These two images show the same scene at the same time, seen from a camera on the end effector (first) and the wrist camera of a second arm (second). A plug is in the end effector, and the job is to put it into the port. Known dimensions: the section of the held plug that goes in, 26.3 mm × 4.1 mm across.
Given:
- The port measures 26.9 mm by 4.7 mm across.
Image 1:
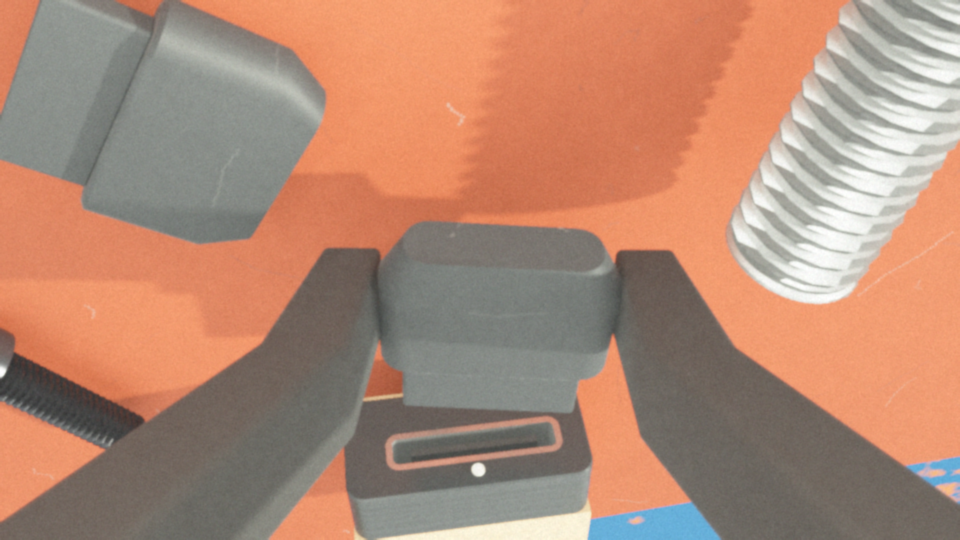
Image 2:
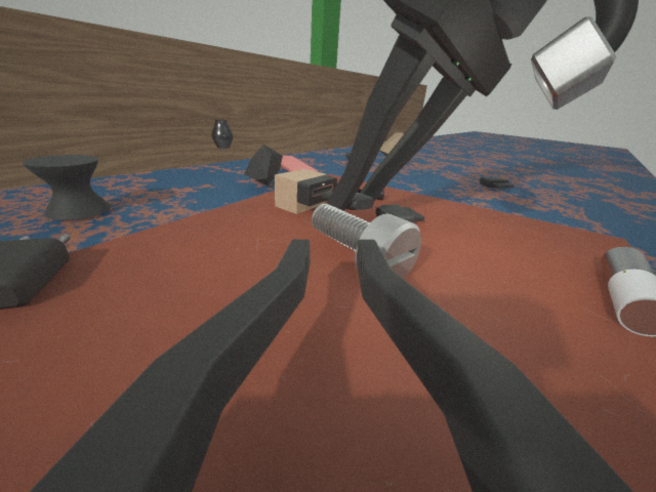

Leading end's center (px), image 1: (488, 399)
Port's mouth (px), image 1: (474, 442)
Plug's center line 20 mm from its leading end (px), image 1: (496, 315)
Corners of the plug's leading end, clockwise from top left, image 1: (404, 384), (571, 392), (573, 414), (402, 406)
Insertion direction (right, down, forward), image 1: [0.01, 0.68, 0.73]
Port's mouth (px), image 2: (322, 190)
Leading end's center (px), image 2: (332, 194)
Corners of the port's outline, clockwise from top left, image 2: (312, 190), (332, 184), (331, 190), (312, 196)
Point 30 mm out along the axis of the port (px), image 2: (351, 198)
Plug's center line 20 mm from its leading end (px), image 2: (351, 200)
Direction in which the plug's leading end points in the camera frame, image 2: [-0.75, -0.34, 0.57]
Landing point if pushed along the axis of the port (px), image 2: (321, 190)
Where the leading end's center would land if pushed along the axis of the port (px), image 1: (488, 441)

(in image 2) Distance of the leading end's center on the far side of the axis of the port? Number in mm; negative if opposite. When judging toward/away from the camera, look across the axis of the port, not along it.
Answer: -2

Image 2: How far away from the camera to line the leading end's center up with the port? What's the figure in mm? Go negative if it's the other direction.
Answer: 2

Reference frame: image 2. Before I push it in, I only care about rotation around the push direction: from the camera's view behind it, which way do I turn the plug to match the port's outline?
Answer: Counterclockwise

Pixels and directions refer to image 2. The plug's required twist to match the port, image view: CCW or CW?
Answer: CCW

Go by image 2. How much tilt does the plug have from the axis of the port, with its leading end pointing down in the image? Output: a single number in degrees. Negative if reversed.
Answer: -1

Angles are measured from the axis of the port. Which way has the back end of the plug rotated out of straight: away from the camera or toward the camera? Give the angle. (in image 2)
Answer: Toward the camera, 3°

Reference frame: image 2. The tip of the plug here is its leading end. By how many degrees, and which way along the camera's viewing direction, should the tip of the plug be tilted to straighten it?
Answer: 3° toward the camera
